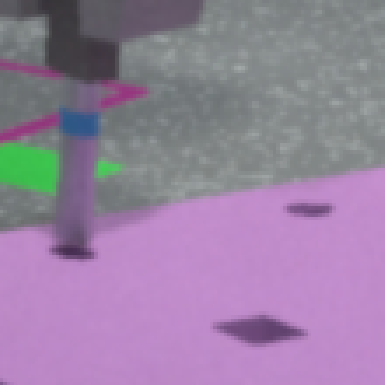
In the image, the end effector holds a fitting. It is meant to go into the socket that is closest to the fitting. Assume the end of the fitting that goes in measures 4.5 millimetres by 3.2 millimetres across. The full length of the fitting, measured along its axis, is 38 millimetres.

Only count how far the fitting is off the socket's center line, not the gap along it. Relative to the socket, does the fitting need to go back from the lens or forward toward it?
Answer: Forward toward the lens, 3 mm.
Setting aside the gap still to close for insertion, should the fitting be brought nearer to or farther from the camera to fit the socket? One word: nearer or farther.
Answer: nearer
